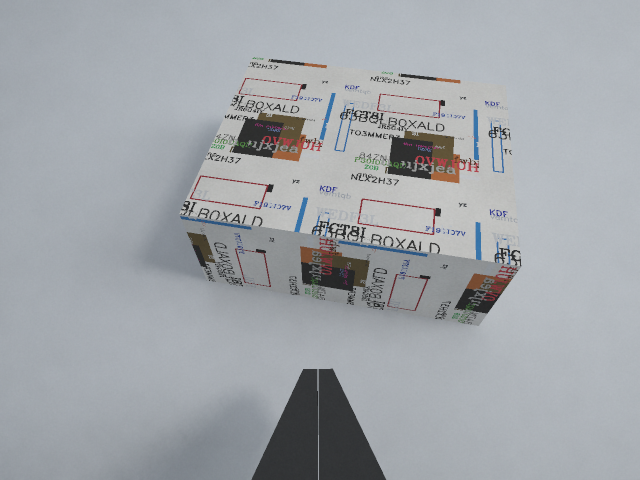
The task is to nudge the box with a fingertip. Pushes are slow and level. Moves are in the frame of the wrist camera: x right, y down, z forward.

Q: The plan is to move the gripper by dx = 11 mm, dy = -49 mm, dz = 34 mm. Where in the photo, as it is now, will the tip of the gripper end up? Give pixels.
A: [350, 218]

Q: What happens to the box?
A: It slides along with almost no turn.
